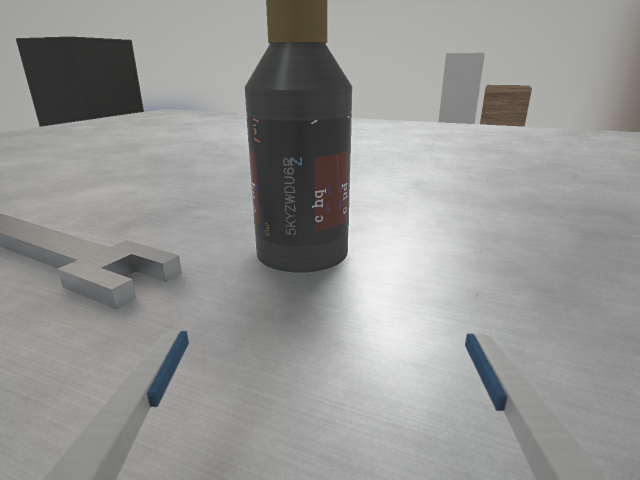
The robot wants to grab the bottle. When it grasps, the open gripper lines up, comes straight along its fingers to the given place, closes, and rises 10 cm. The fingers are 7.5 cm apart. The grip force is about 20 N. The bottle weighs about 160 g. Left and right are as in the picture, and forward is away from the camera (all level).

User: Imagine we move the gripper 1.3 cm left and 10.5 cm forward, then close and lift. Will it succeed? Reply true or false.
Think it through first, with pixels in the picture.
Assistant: Open fingertips: (225, 209) and (372, 209)
Their height above the table: 3.2 cm
Way in: clear.
The fingers overlap it by 0.8 cm from their tips.
They meet a corner or a slope.
That's too steep for friction to hold.
Answer: false

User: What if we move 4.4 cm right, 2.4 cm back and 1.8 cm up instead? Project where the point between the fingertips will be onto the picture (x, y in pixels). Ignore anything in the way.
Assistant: (548, 339)

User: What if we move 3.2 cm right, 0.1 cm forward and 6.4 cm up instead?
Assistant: (479, 83)

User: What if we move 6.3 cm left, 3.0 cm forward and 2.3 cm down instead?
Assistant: (149, 338)

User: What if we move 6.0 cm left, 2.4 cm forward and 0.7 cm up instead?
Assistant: (136, 272)

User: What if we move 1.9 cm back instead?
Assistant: (327, 388)

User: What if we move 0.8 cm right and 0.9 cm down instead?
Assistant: (356, 363)
